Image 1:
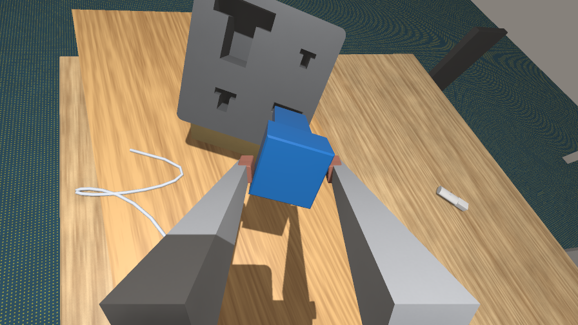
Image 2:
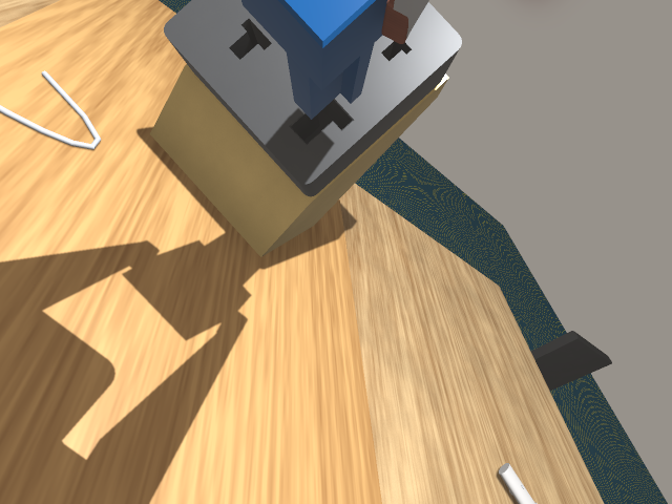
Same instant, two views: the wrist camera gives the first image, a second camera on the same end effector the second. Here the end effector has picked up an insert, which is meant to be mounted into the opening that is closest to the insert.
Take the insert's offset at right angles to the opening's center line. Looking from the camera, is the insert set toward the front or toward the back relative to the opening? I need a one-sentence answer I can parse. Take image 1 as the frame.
It is set toward the front.
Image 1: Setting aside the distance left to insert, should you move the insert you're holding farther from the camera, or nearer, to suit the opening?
Farther
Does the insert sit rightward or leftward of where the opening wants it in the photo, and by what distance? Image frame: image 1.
Rightward, 1.8 mm
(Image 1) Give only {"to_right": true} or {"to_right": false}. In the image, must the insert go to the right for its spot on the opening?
{"to_right": false}
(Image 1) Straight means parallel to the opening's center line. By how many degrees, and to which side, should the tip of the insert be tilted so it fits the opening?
3° to the right
